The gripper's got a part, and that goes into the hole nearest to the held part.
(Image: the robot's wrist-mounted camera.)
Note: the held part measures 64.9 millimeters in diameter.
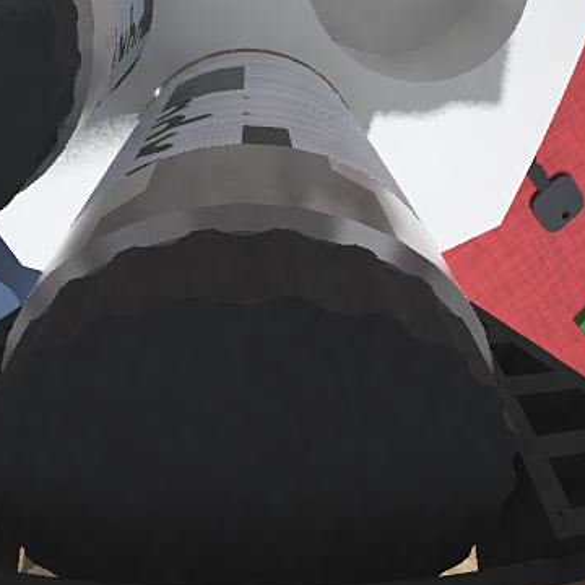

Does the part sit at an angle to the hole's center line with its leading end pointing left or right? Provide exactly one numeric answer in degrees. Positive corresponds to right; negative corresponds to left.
1
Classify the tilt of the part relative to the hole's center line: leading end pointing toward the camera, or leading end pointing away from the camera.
away
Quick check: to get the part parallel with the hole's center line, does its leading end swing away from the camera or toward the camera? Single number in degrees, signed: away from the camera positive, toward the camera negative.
-2
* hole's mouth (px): (246, 161)
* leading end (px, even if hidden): (248, 161)
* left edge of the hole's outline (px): (133, 167)
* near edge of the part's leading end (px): (243, 58)
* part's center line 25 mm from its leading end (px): (248, 194)
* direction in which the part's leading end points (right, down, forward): [0.02, -0.44, 0.90]
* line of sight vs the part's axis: 19°
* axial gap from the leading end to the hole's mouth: 1.6 mm
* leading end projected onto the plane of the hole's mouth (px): (248, 159)
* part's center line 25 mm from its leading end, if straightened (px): (250, 198)
